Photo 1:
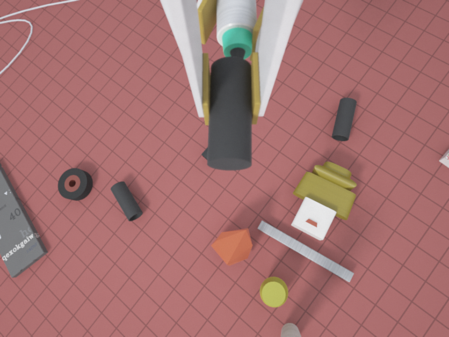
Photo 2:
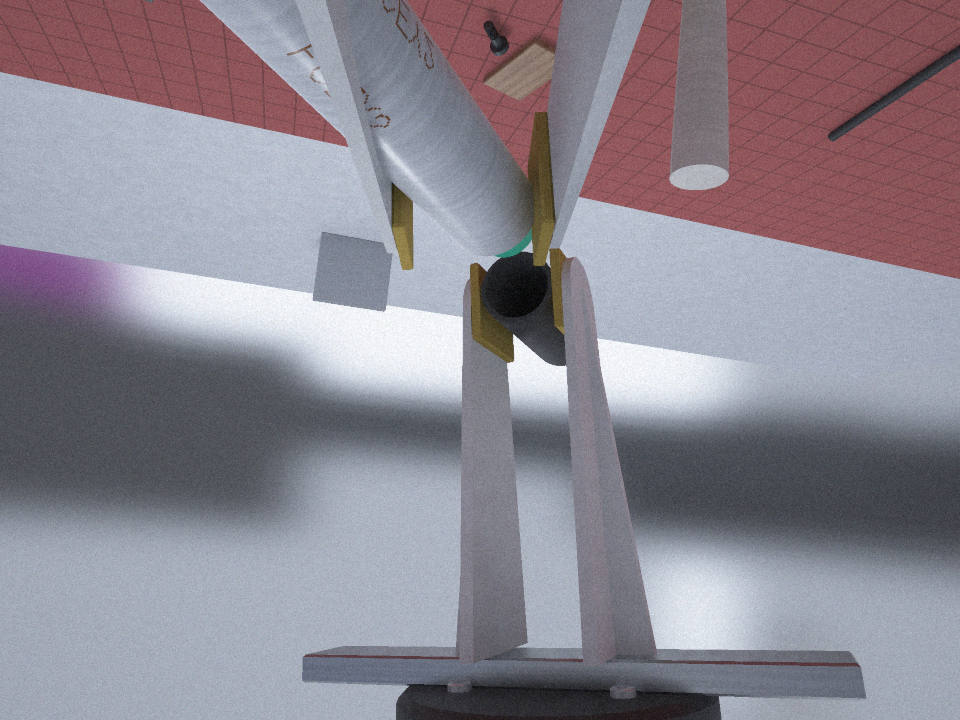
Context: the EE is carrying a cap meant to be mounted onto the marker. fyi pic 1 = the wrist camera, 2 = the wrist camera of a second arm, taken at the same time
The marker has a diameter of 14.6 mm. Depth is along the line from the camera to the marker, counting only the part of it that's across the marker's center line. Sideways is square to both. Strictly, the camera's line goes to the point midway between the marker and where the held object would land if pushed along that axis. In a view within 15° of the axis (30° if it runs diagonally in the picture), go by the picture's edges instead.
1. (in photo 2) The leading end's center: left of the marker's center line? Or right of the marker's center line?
Left
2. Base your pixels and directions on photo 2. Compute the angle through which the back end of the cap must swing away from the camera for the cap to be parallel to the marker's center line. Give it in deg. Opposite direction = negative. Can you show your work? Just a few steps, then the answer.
Leading end at [516, 286]
30 mm back along its center line: [550, 323]
If it were straight, that would be at [553, 323]
The difference has a component of 2.7 px away from the camera
At about 3.36 px/mm, that's 2.7 / 3.36 = 0.8 mm
Its back end leans asin(0.8 / 30) = 2° that way, so its leading end points toward the camera
=> -2
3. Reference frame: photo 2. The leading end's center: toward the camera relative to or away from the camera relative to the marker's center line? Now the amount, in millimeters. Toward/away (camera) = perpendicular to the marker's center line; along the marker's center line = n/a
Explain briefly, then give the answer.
Photo 2: leading end at [516, 286], marker at [515, 238]
Photo 1: leading end at [231, 68], marker at [237, 61]
Let g be the gap along the axis, d the offset away from photo 2's camera, and s the offset to the right in photo 2
s ≈ -7.2 mm
In photo 2 it looks 8.5 mm out along the axis: 0.52 g - 0.85 d - 0.04 s = 8.5
In photo 1 it looks 2.5 mm out along the axis: 0.83 g + 0.44 d + 0.35 s = 2.5
Solving: g = 8.4 mm, d = -4.5 mm
=> Toward, 4.5 mm
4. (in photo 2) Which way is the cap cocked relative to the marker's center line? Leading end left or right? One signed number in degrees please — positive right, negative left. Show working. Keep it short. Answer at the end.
Leading end at [516, 286]
30 mm back along its center line: [550, 323]
If it were straight, that would be at [553, 323]
The difference has a component of 2.4 px left
At about 3.7 px/mm, that's 2.4 / 3.7 = 0.6 mm
Its back end leans asin(0.6 / 30) = 1° that way, so its leading end points right
=> 1
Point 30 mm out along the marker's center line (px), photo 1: [239, 121]
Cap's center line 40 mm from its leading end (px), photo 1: [229, 157]
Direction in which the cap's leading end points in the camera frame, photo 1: [0.02, -0.96, 0.27]
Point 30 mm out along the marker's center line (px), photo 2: [554, 284]
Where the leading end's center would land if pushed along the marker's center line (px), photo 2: [503, 273]
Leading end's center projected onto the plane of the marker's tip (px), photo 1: [230, 51]
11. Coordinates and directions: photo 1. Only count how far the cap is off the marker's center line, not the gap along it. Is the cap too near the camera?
Yes
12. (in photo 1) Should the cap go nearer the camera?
No
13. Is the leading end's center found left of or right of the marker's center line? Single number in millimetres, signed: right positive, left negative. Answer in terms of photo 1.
-3.0
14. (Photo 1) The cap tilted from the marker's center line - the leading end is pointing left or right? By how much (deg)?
Right, 2°
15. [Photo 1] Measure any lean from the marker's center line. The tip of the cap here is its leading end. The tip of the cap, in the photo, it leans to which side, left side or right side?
right
